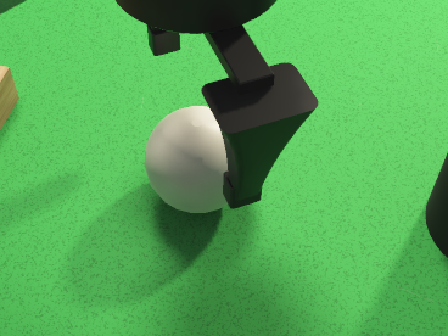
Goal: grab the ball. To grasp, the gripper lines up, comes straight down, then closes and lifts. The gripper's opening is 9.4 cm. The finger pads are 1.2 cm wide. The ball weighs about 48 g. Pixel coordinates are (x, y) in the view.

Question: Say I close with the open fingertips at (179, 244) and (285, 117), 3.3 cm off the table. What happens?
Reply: It slips out as the fingers close.
